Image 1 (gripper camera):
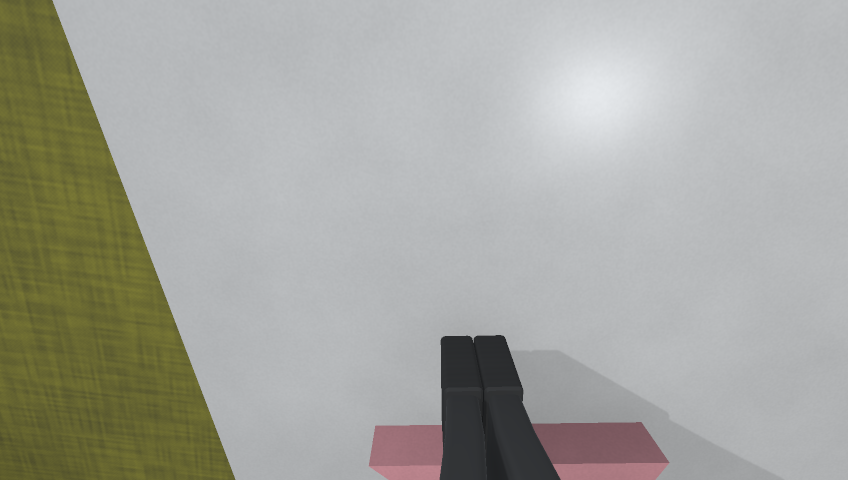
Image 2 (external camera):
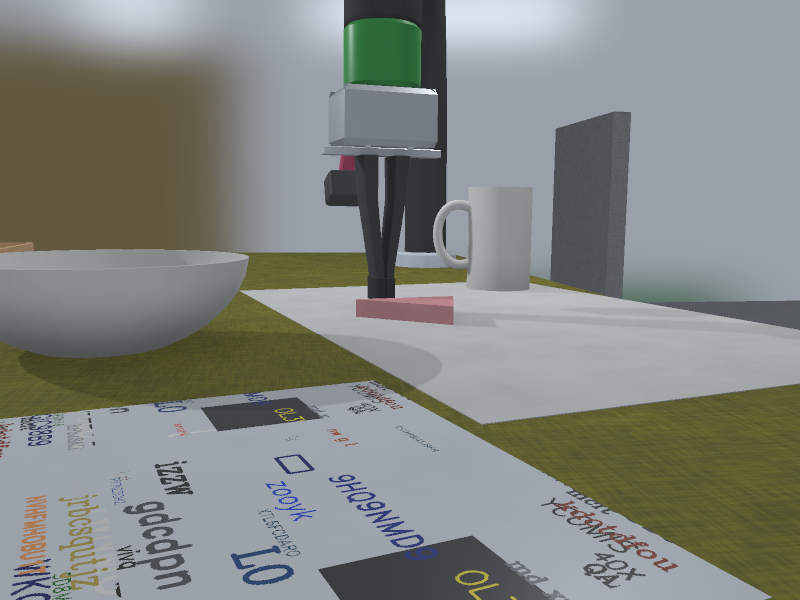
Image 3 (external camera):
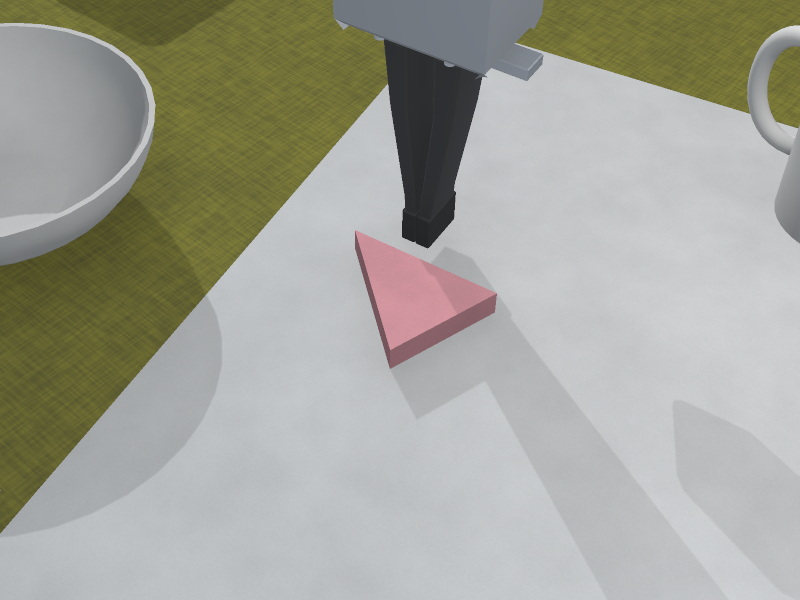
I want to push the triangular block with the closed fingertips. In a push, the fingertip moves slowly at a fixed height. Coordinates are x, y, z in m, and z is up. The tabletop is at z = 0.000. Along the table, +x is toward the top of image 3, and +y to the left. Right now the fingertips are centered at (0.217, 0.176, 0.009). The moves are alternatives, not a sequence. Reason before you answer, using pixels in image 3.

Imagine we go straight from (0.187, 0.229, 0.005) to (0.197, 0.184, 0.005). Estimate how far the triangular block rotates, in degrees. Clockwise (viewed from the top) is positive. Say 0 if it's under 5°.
Center of mass: (413, 298)
Path: (319, 277) to (413, 262)
Looking along the push, its line passes 0.025 m left of the center of mass.
Pushing on the left turns it clockwise.
Answer: 46

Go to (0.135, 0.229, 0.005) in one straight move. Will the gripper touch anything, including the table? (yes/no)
Path of the gripper's tip: (428, 227) to (313, 358)
Height above the table: 0.009 m to 0.005 m
After 0.012 m, a finger hits the triangular block at (413, 262).
Answer: yes

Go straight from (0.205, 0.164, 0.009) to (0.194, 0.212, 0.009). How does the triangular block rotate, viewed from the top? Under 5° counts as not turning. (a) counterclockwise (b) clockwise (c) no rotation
Center of mass: (413, 298)
Path: (452, 245) to (354, 260)
Looking along the push, its line passes 0.029 m right of the center of mass.
Pushing on the right turns it counterclockwise.
Answer: a

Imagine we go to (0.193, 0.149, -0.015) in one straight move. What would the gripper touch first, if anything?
Path of the gripper's tip: (428, 227) to (480, 296)
Height above the table: 0.009 m to -0.015 m
After 0.018 m, a finger hits the table at (463, 242).
Answer: The table

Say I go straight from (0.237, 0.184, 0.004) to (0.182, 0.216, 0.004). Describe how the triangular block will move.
Center of mass: (413, 298)
Path: (411, 208) to (345, 285)
Looking along the push, its line passes 0.033 m right of the center of mass.
Pushing on the right turns it counterclockwise.
Answer: It slides, and turns counterclockwise by about 50° (seen from above).

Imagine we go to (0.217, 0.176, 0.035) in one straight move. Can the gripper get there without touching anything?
Path of the gripper's tip: (428, 227) to (430, 188)
Height above the table: 0.009 m to 0.035 m
Nothing is in the way.
Answer: Yes

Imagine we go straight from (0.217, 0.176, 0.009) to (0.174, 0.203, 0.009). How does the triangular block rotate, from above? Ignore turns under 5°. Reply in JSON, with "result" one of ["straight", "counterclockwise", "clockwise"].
Center of mass: (413, 298)
Path: (428, 227) to (373, 290)
Looking along the push, its line passes 0.018 m right of the center of mass.
Pushing on the right turns it counterclockwise.
Answer: {"result": "counterclockwise"}

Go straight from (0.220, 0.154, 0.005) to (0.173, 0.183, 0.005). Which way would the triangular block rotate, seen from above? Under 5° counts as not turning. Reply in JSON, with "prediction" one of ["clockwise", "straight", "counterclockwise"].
Center of mass: (413, 298)
Path: (471, 230) to (414, 297)
The line of the push goes through the center of mass.
That leaves almost no lever to turn it.
Answer: {"prediction": "straight"}
